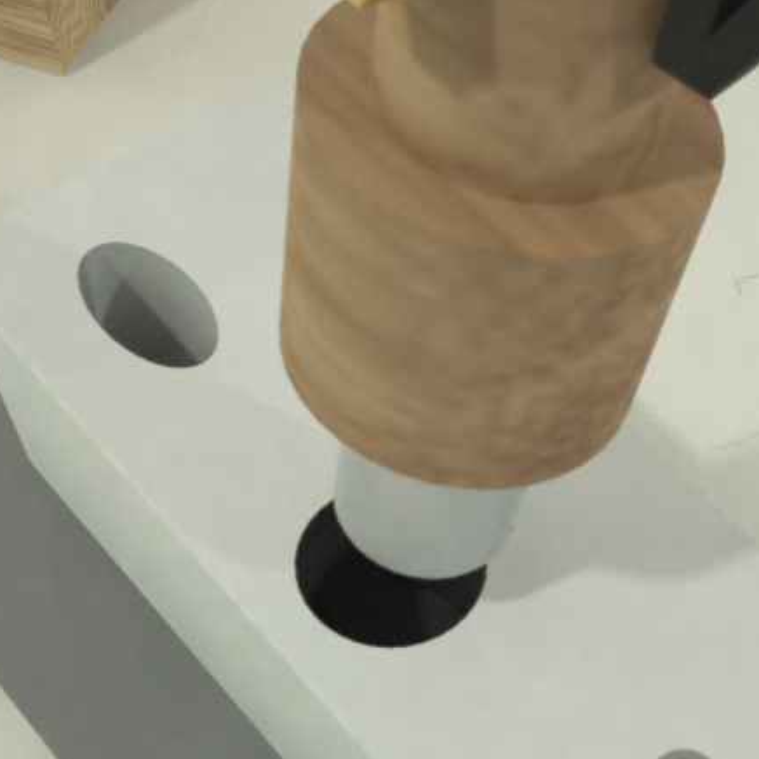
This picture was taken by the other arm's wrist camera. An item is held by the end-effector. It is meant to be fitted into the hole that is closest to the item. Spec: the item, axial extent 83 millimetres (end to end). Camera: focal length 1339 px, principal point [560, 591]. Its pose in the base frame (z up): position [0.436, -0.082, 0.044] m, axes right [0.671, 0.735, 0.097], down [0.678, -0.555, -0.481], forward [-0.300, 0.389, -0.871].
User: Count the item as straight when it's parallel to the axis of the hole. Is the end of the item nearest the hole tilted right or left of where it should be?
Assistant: left

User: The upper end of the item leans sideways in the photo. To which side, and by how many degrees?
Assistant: Right, 7°

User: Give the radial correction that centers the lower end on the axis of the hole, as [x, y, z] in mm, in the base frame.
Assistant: [-1.7, -3.2, 0.0]

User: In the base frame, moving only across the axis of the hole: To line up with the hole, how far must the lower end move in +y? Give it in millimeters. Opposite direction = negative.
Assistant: -3.2

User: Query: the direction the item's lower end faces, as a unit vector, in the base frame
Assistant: [-0.02, -0.15, -0.99]

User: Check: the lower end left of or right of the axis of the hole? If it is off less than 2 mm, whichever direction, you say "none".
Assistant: Right

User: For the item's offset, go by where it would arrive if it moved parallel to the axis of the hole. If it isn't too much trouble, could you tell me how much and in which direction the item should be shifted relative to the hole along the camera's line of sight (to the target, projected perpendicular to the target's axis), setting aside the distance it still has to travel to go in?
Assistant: 0.7 mm toward the camera

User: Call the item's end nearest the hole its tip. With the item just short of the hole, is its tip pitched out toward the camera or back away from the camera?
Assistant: Out toward the camera

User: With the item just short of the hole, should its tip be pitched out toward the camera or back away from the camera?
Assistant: Back away from the camera

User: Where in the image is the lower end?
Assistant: [424, 506]

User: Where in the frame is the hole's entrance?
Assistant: [391, 562]

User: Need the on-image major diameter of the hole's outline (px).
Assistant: 193

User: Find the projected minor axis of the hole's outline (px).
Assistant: 165

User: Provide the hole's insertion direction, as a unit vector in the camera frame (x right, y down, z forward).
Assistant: [-0.10, 0.48, 0.87]

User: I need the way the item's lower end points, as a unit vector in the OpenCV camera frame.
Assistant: [-0.22, 0.54, 0.81]

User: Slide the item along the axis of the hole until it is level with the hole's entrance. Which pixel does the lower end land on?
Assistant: [423, 557]
